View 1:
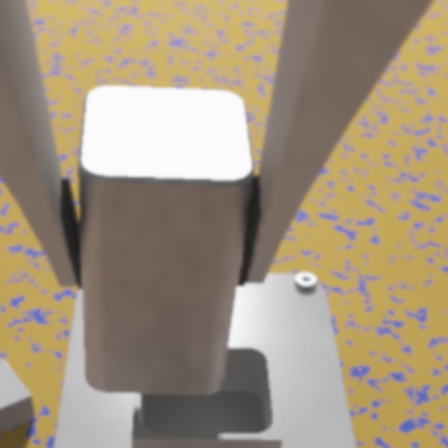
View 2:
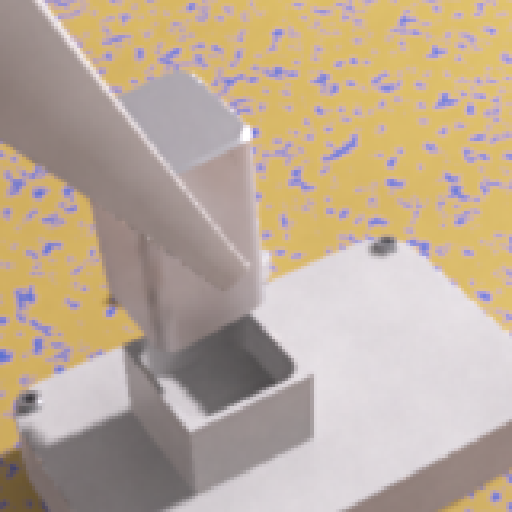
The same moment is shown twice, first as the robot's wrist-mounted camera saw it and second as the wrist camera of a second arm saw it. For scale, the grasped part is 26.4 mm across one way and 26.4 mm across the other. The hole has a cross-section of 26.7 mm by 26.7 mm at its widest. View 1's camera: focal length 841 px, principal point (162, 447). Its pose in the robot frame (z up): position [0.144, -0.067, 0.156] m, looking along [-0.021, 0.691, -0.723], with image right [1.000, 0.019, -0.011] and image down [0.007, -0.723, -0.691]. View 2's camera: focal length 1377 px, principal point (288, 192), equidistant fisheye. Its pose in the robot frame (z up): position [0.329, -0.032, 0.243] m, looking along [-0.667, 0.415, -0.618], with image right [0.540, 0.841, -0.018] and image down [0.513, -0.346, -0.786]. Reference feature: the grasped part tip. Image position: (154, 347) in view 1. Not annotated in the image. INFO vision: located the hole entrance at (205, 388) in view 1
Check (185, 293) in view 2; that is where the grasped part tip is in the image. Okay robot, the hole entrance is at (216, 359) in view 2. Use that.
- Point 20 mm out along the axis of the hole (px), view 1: (208, 309)
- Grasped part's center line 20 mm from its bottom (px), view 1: (158, 266)
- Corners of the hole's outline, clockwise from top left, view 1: (143, 346), (266, 347), (274, 434), (138, 433)
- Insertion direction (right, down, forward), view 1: [0.01, 0.69, 0.72]
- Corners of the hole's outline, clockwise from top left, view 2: (130, 346), (237, 299), (304, 372), (192, 424)
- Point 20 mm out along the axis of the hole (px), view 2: (210, 288)
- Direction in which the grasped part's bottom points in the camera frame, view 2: [0.05, 0.72, 0.69]
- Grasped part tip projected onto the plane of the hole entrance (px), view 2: (189, 331)
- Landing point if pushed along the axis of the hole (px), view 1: (155, 389)

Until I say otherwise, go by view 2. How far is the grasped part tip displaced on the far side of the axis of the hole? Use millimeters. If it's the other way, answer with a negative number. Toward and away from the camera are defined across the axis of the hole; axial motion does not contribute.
9

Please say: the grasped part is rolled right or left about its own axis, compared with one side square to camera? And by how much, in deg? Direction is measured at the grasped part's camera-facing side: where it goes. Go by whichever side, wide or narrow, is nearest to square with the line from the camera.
Right, 25°

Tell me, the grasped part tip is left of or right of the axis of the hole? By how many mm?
Left, 5 mm

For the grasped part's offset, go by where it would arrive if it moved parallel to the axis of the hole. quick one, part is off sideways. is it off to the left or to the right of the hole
to the left

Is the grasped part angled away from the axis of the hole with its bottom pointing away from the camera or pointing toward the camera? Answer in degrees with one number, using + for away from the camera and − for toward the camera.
5

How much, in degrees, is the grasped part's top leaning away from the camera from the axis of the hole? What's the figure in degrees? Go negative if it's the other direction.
-5

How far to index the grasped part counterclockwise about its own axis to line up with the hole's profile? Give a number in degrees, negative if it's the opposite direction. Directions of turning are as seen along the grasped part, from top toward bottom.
-2

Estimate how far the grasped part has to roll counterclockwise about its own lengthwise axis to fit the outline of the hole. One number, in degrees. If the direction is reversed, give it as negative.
-2

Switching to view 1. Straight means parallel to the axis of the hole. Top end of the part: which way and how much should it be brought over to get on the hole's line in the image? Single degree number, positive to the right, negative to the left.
-3°
